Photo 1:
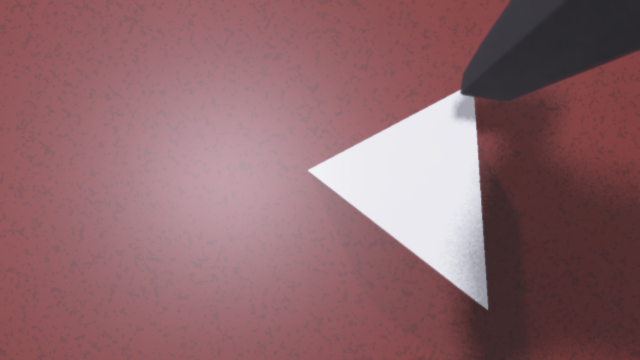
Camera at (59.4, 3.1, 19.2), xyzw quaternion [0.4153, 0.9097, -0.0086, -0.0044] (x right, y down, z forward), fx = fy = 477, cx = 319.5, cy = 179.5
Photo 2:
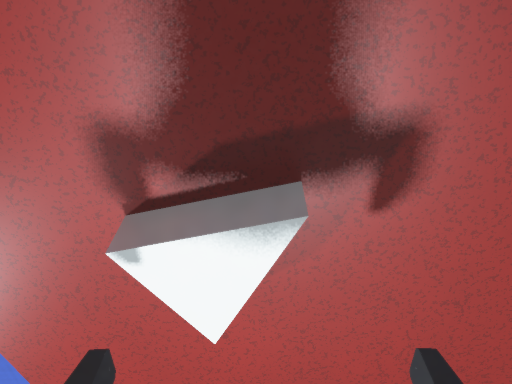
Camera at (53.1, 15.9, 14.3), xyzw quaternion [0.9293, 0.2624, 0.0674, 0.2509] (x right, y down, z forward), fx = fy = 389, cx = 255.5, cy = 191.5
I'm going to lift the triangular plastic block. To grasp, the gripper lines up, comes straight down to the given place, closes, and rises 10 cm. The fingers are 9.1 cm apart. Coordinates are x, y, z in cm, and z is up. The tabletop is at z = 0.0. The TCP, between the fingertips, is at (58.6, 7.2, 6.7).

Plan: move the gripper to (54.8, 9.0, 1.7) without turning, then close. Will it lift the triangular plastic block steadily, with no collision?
No

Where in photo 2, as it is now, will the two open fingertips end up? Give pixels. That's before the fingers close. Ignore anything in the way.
(77, 182) and (323, 180)
